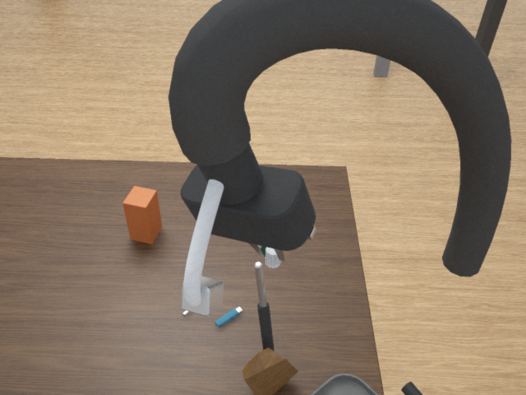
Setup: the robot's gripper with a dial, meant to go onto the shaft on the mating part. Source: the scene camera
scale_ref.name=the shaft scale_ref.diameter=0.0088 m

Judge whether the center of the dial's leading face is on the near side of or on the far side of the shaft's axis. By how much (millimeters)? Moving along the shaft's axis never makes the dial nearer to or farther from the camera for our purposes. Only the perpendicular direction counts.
near side, 4 mm
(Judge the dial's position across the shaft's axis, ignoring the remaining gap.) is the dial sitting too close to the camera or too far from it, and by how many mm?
too close to the camera, 4 mm
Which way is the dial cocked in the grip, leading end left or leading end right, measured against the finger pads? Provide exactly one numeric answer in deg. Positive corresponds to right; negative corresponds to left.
-13
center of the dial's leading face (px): [272, 262]
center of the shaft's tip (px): [258, 263]
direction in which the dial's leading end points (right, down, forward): [-0.03, 0.75, 0.66]
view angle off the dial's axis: 42°
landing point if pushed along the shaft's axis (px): [273, 265]
